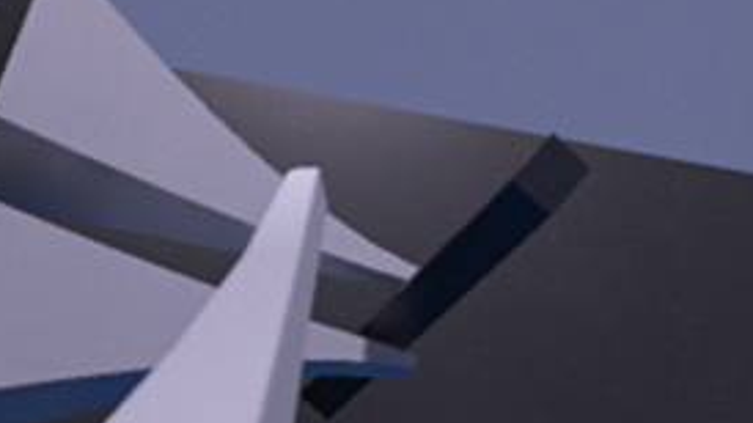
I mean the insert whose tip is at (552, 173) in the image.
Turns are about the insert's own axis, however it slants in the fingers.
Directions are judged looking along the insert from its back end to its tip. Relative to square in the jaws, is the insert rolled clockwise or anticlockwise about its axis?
anticlockwise
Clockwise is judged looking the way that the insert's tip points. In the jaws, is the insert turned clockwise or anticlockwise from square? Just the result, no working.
anticlockwise
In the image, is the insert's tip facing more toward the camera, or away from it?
toward
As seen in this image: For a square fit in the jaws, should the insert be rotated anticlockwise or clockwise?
anticlockwise
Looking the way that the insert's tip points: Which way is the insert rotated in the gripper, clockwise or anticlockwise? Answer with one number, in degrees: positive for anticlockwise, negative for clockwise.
28
